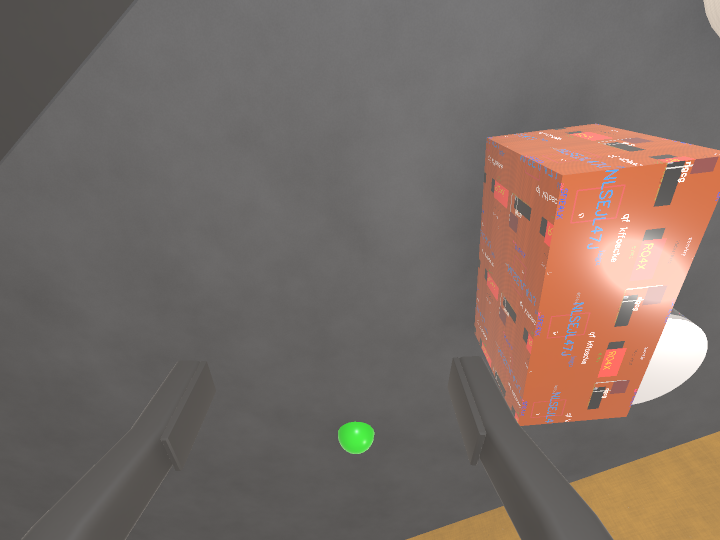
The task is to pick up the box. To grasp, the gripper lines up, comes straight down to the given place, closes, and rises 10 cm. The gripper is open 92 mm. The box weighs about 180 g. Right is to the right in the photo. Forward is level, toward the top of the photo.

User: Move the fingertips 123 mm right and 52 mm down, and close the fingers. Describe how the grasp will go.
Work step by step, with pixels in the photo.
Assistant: Open fingertips: [484, 296] and [659, 294]
Their height above the table: 60 mm
Way in: clear.
The fingers overlap it by 22 mm from their tips.
Width at the pads: 62 mm
Once gripped, the pads press on it about 5° from head-on.
Weight: about 180 g
Center of mass: [556, 276], 1 mm horizontally from the middle of where it's gripped
The pads can hold that.
Answer: It's held firmly, and lifts cleanly.

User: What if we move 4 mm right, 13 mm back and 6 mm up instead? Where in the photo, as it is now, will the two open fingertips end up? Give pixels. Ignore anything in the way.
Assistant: [224, 410] and [459, 406]

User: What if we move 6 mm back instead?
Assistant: [215, 386] and [447, 383]

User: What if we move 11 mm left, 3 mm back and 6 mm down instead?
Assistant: [192, 371] and [419, 367]

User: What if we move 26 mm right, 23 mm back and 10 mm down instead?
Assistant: [288, 395] and [494, 392]
